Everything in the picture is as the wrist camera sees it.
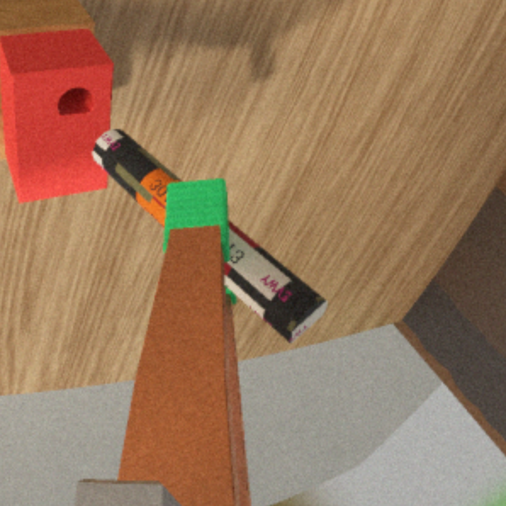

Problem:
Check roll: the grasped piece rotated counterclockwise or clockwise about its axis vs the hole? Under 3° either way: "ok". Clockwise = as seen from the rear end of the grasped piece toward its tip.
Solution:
counterclockwise
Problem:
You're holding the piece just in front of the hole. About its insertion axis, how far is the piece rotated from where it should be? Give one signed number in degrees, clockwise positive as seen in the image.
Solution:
-17°
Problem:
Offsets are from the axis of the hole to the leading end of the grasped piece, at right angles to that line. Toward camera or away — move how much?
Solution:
1 mm toward the camera.
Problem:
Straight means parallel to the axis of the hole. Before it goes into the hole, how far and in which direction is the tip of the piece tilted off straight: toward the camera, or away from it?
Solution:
5° toward the camera
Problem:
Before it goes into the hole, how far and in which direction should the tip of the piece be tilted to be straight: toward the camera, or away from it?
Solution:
5° away from the camera
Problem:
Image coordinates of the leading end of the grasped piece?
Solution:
[110, 147]
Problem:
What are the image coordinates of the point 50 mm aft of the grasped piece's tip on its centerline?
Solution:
[211, 238]
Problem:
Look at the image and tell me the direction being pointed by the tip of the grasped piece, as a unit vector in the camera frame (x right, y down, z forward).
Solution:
[-0.64, -0.48, 0.60]
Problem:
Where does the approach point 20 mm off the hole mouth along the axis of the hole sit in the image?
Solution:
[91, 134]
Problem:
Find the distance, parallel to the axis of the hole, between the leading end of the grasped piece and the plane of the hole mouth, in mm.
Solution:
29 mm
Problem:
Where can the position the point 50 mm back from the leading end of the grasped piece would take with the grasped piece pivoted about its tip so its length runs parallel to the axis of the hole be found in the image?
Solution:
[172, 254]
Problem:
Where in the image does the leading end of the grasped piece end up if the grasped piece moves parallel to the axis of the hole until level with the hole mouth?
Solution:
[86, 102]
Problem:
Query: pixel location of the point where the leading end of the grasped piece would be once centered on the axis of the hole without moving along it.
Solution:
[99, 149]
